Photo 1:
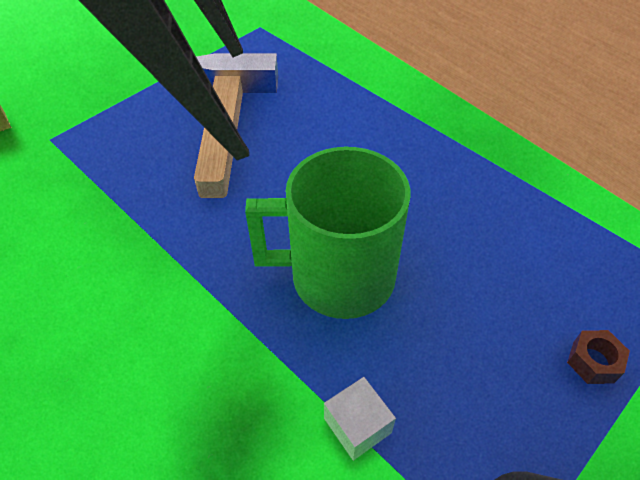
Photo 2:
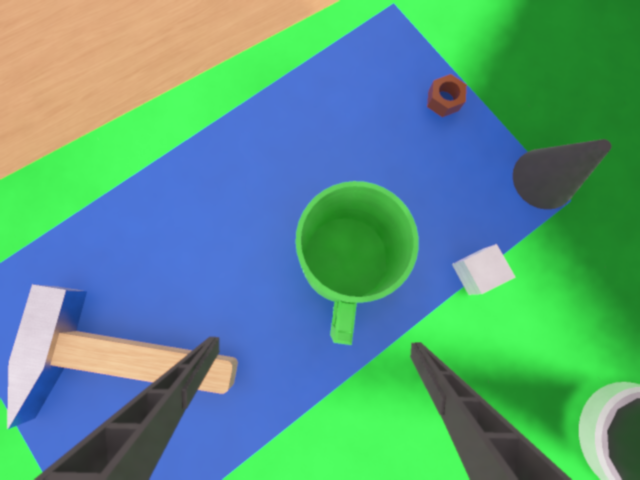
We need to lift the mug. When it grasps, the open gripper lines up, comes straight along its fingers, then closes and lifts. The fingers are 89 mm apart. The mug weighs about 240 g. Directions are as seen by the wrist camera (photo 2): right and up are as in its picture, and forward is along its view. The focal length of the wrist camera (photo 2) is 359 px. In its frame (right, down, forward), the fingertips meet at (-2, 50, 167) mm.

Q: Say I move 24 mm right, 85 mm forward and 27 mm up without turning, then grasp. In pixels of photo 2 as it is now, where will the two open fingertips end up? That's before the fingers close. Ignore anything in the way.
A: (287, 271) and (414, 274)

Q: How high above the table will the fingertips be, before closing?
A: 77 mm

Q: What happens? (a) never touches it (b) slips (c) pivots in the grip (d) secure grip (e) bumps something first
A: d

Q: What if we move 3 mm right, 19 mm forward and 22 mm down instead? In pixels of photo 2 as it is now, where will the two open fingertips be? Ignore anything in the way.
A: (235, 376) and (406, 381)

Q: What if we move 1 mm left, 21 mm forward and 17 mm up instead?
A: (228, 300) and (397, 304)

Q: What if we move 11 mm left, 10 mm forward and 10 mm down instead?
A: (203, 358) and (383, 362)
